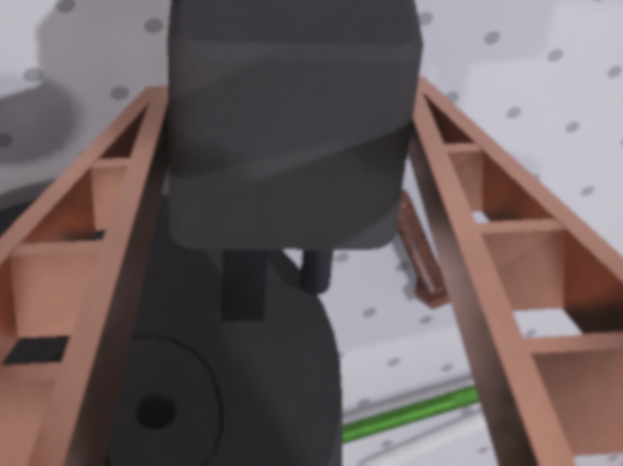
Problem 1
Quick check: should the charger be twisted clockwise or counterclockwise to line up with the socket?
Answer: counterclockwise
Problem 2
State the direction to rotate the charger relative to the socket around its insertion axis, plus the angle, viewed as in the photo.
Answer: counterclockwise, 11°
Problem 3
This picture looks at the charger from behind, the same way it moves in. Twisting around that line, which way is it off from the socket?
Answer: Clockwise.
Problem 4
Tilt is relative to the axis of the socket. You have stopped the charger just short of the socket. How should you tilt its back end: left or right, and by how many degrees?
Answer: Left, 5°
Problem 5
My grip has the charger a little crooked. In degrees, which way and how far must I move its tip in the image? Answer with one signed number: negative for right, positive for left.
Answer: -5°
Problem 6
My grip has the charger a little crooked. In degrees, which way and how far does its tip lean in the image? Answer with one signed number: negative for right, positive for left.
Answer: 5°
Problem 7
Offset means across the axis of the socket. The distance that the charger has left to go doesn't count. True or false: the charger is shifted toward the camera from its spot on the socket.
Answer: False
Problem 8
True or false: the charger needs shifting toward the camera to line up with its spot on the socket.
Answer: True
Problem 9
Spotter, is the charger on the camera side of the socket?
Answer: No
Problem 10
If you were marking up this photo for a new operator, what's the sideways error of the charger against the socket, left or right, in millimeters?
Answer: Right, 25.5 mm
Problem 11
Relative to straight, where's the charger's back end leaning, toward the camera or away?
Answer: It's leaning away from the camera.
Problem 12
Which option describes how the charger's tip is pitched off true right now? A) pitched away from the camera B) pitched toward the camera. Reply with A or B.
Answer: B
